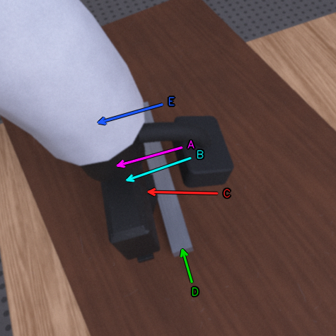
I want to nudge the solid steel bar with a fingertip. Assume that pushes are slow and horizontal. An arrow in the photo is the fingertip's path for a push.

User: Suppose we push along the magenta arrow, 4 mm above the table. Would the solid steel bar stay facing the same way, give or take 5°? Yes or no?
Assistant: No
